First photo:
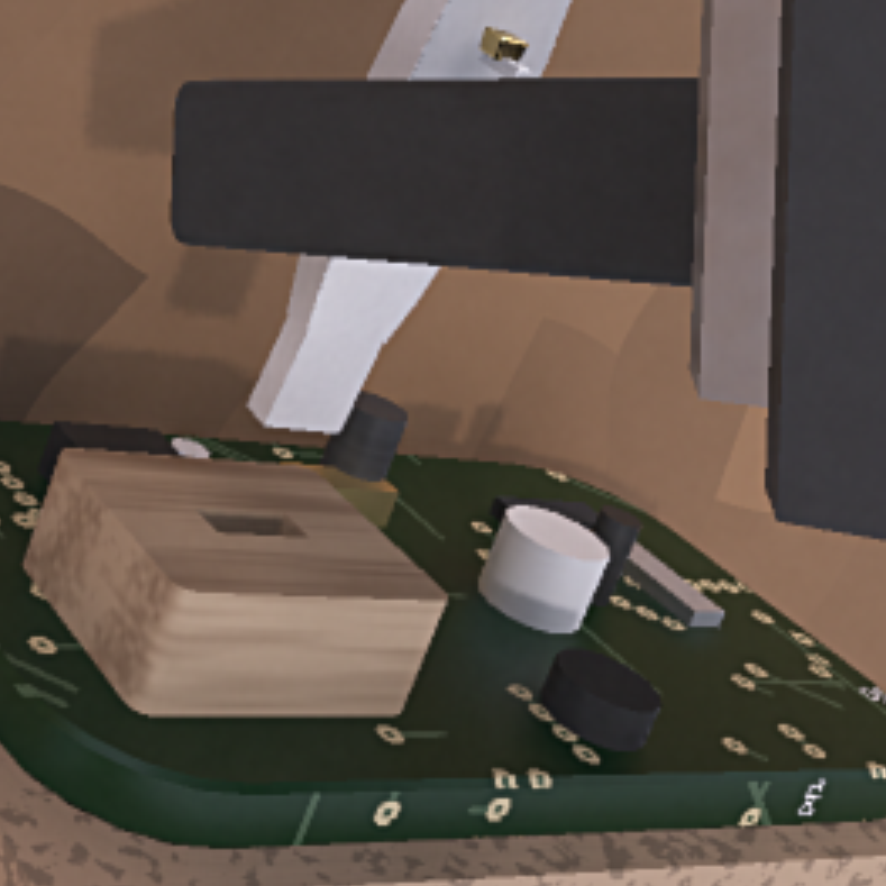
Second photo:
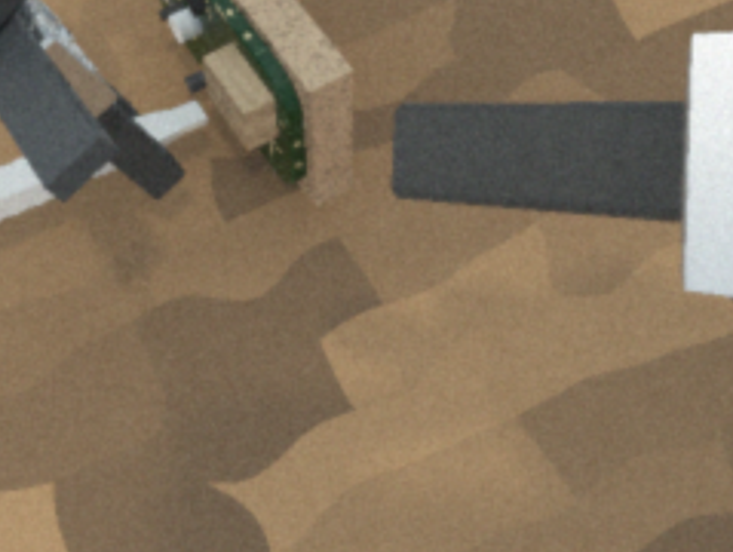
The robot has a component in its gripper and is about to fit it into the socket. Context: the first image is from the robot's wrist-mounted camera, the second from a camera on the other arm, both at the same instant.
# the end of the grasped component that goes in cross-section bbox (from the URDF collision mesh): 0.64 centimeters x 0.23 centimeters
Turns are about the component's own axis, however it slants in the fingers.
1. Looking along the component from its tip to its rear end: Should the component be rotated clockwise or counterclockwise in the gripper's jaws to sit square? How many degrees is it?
12° clockwise
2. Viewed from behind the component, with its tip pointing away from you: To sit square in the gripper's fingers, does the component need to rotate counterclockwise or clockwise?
Counterclockwise
